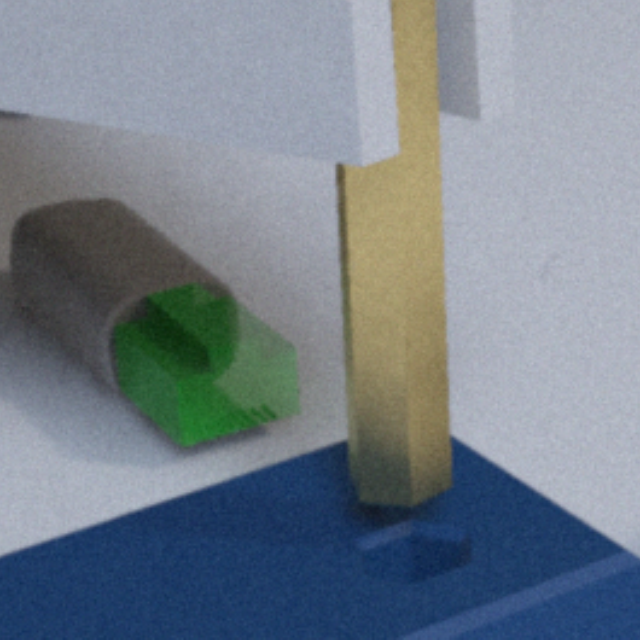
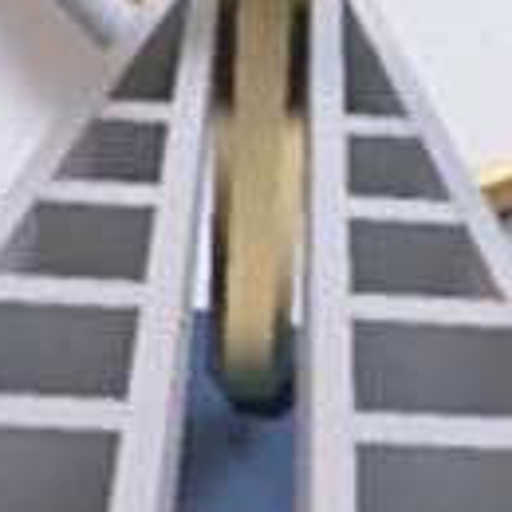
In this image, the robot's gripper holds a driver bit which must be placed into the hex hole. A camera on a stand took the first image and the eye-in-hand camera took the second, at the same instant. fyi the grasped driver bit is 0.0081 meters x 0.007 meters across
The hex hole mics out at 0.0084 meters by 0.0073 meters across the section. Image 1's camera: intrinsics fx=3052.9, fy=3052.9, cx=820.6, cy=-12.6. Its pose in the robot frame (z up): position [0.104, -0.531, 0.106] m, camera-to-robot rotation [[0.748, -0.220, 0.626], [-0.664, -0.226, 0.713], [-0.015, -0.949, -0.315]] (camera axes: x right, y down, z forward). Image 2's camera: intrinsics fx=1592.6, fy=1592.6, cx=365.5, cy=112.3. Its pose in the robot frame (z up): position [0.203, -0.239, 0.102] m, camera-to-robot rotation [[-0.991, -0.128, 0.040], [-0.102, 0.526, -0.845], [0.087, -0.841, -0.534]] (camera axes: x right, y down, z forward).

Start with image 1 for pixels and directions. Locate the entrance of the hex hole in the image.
(412, 551)

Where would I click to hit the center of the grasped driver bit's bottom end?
(401, 487)

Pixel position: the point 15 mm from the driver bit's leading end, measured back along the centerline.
(393, 306)

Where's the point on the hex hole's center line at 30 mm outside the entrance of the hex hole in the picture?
(388, 179)

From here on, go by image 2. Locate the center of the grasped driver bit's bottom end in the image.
(247, 376)

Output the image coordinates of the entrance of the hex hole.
(262, 387)

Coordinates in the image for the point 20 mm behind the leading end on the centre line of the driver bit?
(255, 205)

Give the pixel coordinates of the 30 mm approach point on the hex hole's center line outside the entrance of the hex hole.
(280, 134)

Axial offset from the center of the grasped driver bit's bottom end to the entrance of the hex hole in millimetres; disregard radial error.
4 mm

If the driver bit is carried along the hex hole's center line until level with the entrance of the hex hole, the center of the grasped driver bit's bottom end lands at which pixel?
(245, 405)

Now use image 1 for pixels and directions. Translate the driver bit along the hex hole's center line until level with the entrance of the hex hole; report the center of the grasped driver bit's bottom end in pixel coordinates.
(404, 532)

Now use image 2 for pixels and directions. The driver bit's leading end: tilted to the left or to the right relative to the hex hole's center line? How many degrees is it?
Right, 1 deg

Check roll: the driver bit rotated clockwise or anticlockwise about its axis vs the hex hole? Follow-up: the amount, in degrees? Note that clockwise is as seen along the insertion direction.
Anticlockwise, 10 deg

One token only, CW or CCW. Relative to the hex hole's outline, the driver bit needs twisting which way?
CW

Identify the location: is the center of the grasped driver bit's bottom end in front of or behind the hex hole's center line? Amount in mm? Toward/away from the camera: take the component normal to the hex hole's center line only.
In front, 3 mm

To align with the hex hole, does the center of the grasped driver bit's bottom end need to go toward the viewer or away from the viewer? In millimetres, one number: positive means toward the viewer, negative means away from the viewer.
-3

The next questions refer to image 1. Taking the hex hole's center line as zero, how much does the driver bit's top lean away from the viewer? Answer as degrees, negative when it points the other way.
0

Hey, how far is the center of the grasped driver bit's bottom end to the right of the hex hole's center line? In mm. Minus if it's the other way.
-1

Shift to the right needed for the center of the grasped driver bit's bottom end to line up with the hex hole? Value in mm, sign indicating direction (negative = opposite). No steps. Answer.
1
